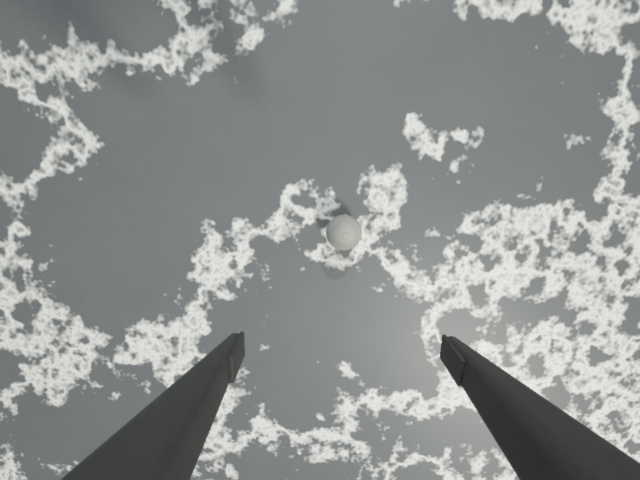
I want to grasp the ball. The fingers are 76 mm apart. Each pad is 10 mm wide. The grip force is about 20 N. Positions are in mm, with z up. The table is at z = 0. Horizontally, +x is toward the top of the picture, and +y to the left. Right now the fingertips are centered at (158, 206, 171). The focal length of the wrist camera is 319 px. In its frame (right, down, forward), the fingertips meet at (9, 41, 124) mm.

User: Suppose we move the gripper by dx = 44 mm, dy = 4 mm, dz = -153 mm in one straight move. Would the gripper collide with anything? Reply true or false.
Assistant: false

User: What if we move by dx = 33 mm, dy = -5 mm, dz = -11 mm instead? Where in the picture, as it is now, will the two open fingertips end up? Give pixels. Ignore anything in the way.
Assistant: (259, 254) and (449, 257)

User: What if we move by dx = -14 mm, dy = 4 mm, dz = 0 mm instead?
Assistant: (236, 375) and (427, 378)

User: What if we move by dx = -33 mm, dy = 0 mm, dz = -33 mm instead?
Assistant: (262, 367) and (411, 370)

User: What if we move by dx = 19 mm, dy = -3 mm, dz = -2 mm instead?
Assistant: (250, 296) and (449, 299)
